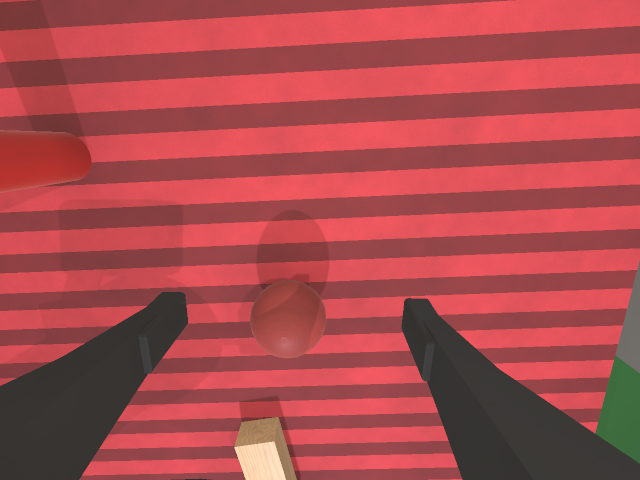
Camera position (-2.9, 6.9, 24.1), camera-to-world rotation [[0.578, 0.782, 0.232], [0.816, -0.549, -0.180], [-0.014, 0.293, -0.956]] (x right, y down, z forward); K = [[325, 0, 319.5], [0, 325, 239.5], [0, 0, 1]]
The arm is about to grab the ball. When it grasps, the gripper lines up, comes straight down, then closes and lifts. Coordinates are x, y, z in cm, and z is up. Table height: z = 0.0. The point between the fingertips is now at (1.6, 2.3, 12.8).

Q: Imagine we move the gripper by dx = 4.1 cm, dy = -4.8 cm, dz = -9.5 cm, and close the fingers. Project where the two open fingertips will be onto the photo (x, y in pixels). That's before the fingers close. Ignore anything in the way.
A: (229, 319) and (344, 322)

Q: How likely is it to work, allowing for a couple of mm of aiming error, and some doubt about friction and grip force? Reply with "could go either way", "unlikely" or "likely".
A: likely
